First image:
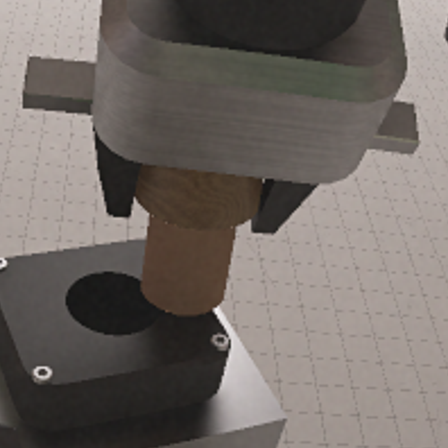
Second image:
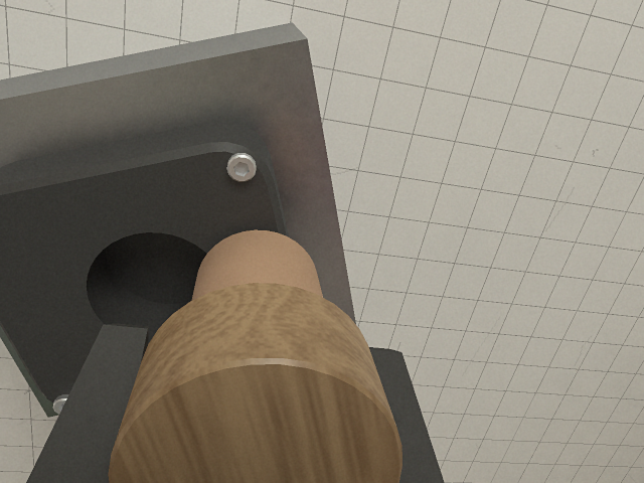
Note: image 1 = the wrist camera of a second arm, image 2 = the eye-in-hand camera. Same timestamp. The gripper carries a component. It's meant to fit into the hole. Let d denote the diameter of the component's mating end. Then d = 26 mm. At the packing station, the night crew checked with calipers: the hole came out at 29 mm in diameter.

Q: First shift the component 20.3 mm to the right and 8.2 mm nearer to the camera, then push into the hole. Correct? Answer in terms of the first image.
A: Not yet. That move goes the wrong way. Tilt the component's back end 4 degrees nearer to the camera, pivoting on its leading end. Shift the component 20.3 mm to the left and 8.2 mm nearer to the camera. Then push it straight in.
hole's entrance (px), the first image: (113, 302)
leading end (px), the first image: (181, 293)
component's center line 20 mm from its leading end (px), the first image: (190, 239)
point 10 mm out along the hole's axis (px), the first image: (116, 277)
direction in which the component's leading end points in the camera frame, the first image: [-0.01, 0.83, 0.56]
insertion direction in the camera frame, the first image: [-0.03, 0.79, 0.62]
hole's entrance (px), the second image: (157, 292)
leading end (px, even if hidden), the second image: (258, 281)
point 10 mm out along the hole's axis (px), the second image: (149, 319)
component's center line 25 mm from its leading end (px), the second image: (259, 348)
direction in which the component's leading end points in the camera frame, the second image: [-0.12, -0.39, 0.91]
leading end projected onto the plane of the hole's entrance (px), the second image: (257, 279)
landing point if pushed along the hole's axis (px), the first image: (181, 296)
